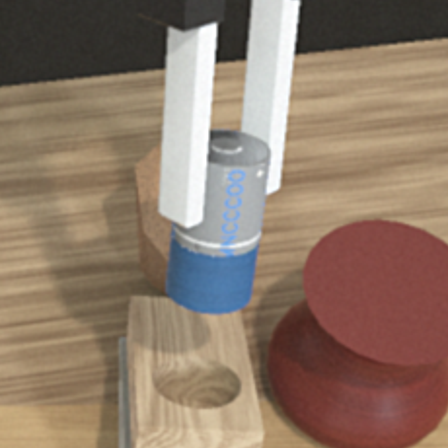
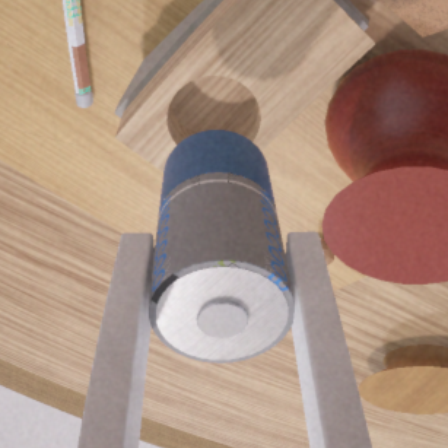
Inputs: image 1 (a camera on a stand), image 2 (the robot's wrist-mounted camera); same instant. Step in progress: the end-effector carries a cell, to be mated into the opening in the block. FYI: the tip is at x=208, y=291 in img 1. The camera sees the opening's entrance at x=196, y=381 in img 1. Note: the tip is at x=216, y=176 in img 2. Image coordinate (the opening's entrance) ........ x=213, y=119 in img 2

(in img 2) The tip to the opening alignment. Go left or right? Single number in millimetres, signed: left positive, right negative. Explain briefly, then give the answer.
Tip at x=216, y=176, opening at x=213, y=119
Gap along the axis ≈ 42.2 mm
Pushed straight in, it lands at x=214, y=119
Its miss has a component of 0.3 px right
Scale that way ≈ 2.63 px/mm
Offset = 0.3 / 2.63 = 0.1 mm
Answer: 0.1
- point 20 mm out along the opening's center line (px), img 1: x=201, y=340
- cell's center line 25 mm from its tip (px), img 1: x=215, y=234
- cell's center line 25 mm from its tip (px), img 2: x=217, y=223
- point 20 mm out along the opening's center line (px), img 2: x=214, y=143
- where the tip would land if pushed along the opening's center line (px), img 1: x=196, y=381

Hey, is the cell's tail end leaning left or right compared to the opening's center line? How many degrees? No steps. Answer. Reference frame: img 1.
0 deg
